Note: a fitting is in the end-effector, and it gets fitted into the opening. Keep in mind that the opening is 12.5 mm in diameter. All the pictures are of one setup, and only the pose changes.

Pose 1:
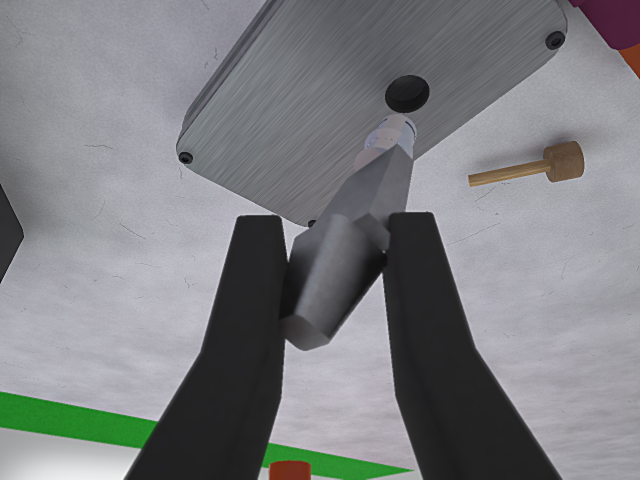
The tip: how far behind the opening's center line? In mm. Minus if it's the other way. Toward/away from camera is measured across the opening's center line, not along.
+2.2

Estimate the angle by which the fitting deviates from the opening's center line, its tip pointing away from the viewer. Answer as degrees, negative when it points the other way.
+13.1

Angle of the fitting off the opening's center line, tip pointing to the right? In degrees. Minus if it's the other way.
+17.8
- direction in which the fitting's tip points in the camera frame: [0.35, -0.66, 0.66]

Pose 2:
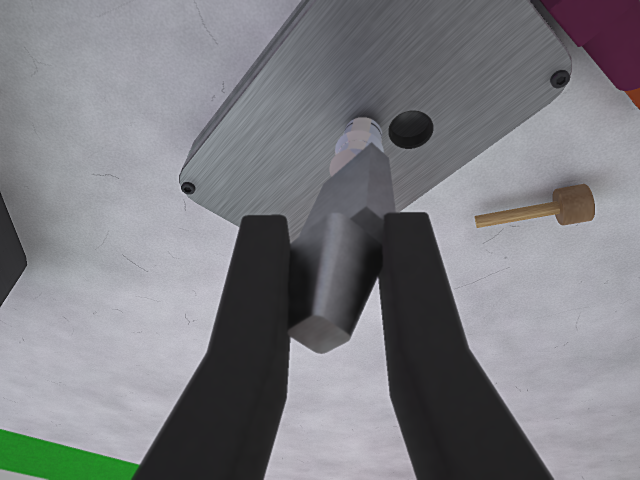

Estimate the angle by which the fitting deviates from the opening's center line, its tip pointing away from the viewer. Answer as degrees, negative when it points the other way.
+5.7

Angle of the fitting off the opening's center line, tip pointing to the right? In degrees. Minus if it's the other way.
+6.5
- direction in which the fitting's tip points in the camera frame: [0.17, -0.66, 0.73]

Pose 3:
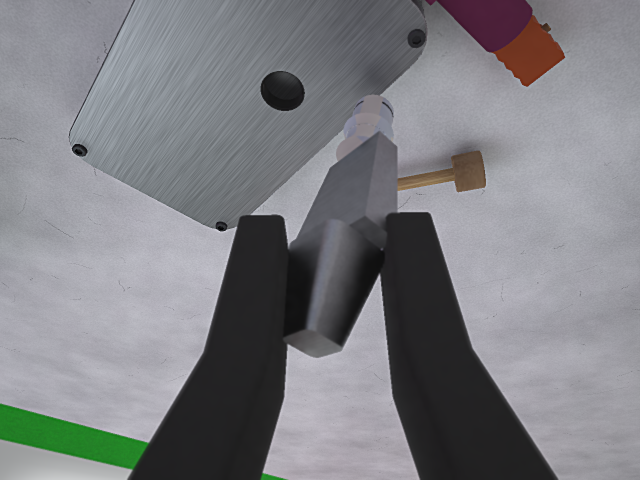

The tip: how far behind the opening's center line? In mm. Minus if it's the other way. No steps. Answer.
-3.3

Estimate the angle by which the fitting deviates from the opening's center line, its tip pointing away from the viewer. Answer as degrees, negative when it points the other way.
-3.1

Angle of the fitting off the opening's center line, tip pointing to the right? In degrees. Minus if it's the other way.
+9.4
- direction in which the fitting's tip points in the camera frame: [0.22, -0.76, 0.61]

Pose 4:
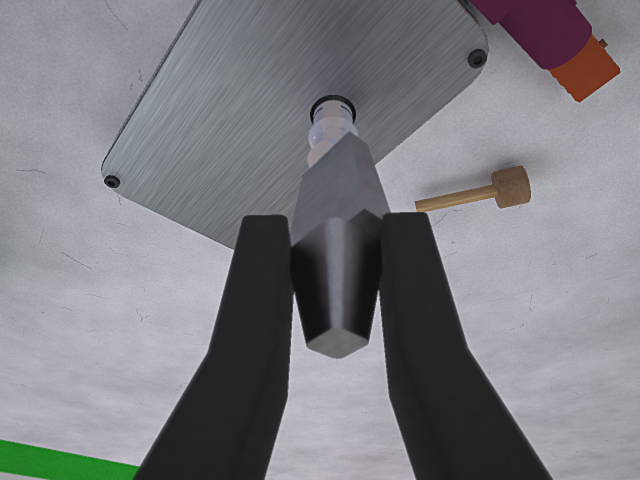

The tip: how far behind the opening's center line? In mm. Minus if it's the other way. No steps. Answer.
0.0

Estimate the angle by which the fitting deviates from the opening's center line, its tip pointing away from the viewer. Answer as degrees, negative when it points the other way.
0.0

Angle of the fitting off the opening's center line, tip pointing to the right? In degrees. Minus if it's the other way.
0.0
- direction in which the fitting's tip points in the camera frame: [0.00, -0.75, 0.66]

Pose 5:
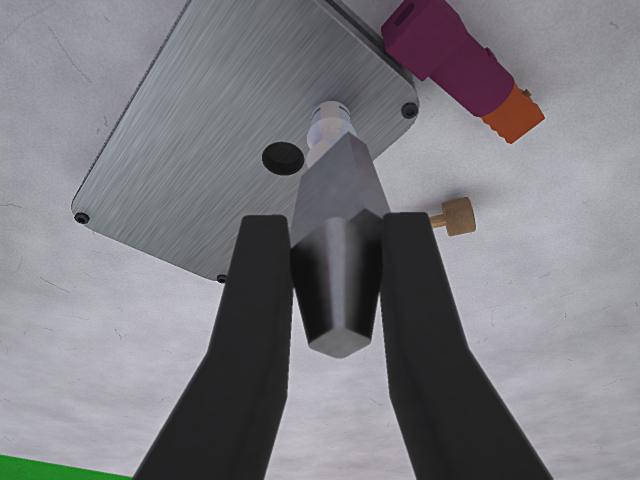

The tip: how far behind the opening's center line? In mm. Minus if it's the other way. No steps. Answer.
-16.4

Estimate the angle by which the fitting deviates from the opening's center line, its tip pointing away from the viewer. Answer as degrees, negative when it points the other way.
0.0

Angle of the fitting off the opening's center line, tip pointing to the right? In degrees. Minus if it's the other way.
0.0
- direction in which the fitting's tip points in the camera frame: [-0.02, -0.74, 0.67]

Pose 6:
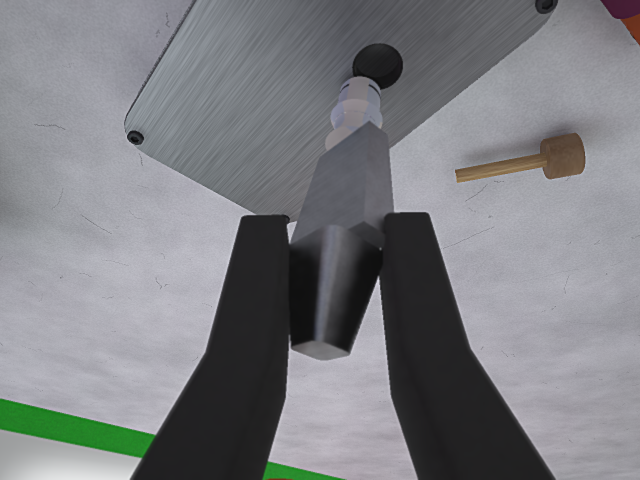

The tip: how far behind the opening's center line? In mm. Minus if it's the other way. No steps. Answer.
+6.5

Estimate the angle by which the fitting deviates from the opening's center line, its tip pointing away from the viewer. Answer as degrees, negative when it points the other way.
-6.3

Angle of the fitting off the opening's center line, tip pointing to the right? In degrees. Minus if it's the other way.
+6.9
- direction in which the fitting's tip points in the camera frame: [0.14, -0.84, 0.53]

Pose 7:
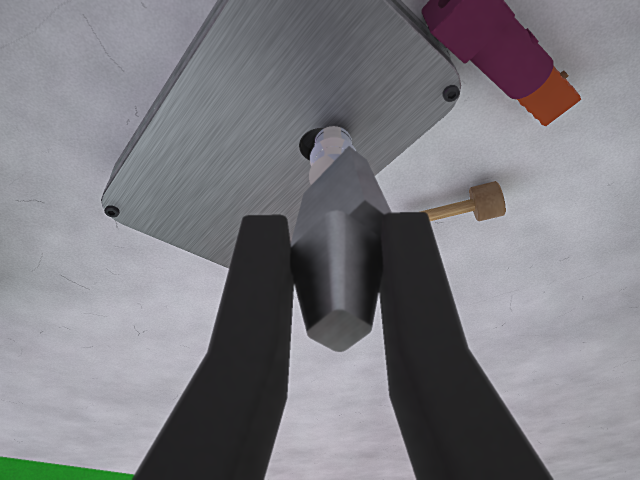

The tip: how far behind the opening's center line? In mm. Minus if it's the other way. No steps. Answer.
-3.0

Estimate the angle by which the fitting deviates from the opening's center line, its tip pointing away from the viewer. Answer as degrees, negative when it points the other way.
+10.5

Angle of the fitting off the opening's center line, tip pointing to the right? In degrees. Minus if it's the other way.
+2.0
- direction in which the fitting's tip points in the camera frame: [-0.01, -0.62, 0.78]

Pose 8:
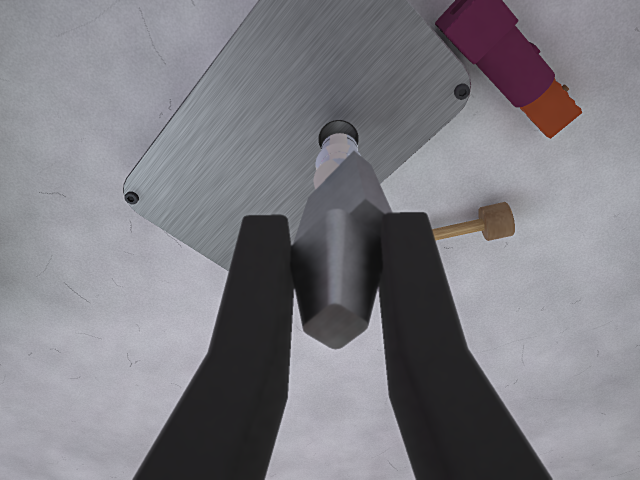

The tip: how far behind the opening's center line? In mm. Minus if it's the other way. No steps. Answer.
-1.9

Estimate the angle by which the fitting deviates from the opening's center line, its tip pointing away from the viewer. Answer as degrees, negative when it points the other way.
-0.3

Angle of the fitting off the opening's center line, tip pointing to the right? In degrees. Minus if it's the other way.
+2.2
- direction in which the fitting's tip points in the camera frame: [0.03, -0.58, 0.81]
